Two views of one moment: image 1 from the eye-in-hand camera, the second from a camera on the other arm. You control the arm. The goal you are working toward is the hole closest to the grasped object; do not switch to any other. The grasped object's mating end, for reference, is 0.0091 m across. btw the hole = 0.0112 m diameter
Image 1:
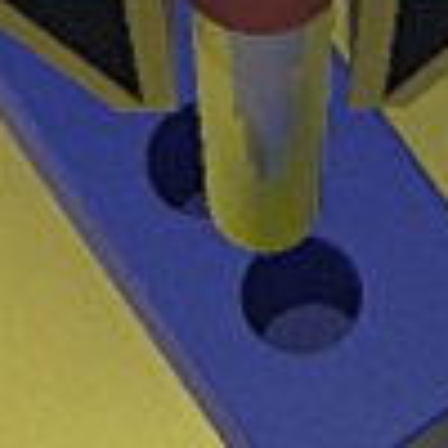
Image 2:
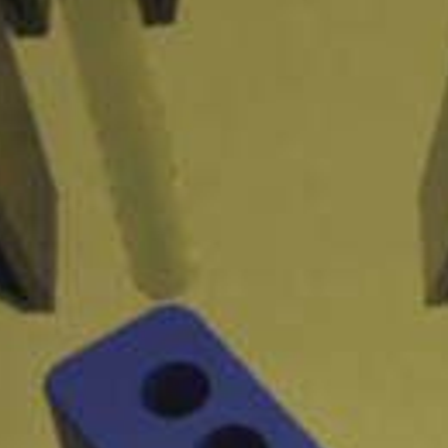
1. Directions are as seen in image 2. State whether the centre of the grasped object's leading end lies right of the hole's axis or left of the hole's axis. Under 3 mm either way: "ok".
ok

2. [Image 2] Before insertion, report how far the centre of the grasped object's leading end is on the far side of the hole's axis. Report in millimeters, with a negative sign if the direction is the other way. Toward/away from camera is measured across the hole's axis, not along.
-2.2

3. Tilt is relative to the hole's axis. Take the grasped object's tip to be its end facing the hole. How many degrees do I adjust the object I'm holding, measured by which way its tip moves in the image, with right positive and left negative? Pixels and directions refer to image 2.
-3°

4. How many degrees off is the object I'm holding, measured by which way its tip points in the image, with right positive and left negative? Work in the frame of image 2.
3°
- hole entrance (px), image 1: [301, 294]
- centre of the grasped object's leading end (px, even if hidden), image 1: [265, 200]
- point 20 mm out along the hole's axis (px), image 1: [293, 245]
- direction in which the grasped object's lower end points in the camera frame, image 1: [-0.10, 0.30, 0.95]
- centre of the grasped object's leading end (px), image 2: [166, 278]
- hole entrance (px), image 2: [174, 389]
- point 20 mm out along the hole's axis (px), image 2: [159, 306]
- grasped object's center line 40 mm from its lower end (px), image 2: [114, 63]
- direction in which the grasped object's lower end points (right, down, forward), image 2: [0.04, 0.66, 0.75]
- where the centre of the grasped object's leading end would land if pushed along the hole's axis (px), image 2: [187, 398]
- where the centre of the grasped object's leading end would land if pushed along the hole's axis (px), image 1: [280, 274]
